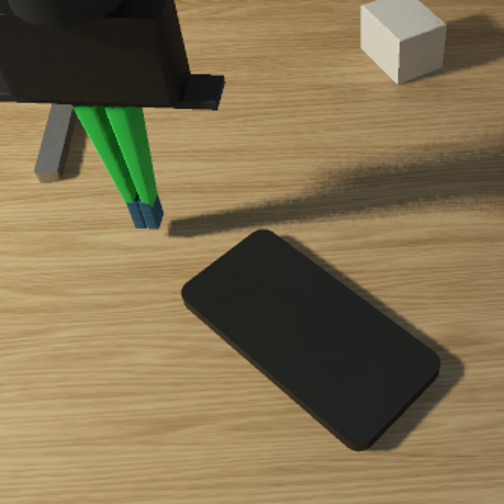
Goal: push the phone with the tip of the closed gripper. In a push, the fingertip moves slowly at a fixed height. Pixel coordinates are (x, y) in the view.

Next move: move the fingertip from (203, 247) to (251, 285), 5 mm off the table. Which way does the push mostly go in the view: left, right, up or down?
right

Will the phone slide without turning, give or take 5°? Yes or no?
Yes
